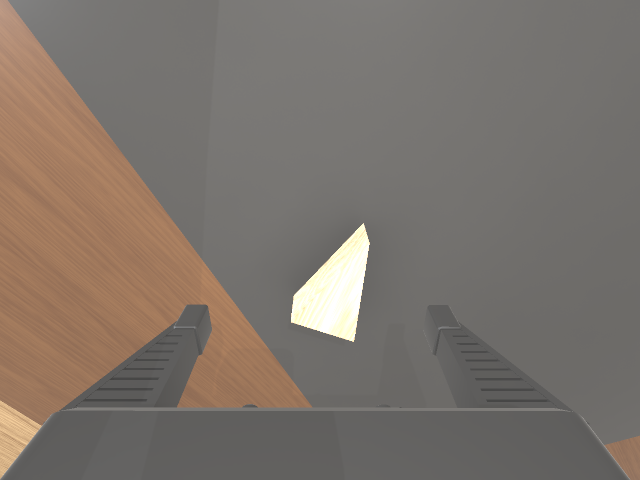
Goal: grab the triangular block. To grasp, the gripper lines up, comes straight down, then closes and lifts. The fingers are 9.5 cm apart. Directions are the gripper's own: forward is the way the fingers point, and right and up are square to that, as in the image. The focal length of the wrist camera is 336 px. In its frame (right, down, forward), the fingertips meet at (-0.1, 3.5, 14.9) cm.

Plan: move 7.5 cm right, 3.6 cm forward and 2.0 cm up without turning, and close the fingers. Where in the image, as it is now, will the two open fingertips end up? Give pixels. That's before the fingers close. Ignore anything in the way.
(371, 241) and (556, 241)

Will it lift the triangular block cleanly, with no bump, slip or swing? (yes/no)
no

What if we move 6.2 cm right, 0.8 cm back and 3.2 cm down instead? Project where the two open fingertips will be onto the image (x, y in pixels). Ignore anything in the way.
(349, 384) and (554, 384)

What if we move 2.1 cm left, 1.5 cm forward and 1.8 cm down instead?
(182, 326) and (369, 326)

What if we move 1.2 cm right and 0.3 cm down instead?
(239, 323) and (451, 323)

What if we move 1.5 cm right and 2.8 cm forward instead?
(254, 282) and (437, 282)

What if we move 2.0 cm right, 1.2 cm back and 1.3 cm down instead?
(252, 359) and (474, 359)

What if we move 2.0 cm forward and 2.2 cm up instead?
(216, 252) and (419, 253)

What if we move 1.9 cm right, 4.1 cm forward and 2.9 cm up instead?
(262, 221) and (447, 222)
